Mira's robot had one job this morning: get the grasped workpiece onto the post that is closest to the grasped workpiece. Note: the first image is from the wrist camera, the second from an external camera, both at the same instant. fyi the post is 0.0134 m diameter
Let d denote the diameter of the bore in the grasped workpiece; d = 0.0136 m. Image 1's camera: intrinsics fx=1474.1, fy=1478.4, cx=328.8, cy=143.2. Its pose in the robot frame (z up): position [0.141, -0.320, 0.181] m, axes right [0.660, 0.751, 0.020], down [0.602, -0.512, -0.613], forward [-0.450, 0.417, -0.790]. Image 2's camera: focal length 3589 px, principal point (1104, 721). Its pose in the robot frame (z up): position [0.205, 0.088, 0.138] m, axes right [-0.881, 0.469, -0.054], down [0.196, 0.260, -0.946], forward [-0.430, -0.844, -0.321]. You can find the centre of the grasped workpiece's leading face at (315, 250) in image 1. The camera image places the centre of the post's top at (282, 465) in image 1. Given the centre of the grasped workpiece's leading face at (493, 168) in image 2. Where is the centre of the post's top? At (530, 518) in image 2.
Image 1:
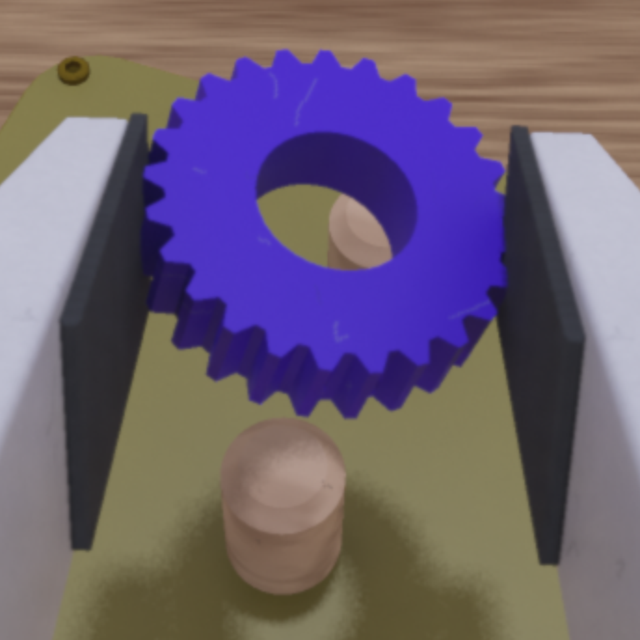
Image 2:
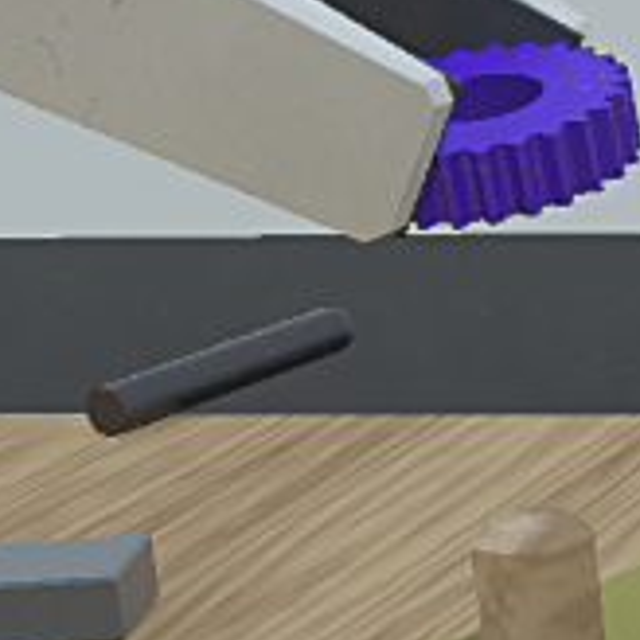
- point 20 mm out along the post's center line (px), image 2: (510, 338)
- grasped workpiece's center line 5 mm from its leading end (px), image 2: (484, 123)
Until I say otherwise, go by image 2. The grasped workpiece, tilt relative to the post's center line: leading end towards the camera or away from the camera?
away
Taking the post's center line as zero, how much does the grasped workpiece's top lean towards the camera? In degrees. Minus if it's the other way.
11
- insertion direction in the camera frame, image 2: [0.05, 0.95, 0.32]
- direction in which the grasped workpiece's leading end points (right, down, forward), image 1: [-0.24, 0.59, 0.77]
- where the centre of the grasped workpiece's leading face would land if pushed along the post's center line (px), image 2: (532, 526)
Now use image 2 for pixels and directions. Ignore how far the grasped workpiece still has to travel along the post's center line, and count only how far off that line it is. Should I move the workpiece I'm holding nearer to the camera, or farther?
I should move it farther.
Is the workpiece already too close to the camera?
Yes
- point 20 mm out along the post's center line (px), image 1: (281, 372)
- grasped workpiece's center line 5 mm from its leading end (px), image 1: (329, 218)
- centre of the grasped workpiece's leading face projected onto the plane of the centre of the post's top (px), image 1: (310, 453)
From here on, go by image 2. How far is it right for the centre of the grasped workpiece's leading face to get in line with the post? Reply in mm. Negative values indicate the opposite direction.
-0.2
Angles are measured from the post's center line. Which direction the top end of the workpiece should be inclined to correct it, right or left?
It should be inclined to the right.
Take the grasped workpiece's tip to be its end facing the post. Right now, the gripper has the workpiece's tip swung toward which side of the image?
Right
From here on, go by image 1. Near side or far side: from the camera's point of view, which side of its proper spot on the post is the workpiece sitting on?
Far side
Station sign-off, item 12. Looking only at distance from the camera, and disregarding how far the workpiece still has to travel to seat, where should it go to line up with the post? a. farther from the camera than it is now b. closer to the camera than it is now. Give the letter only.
b
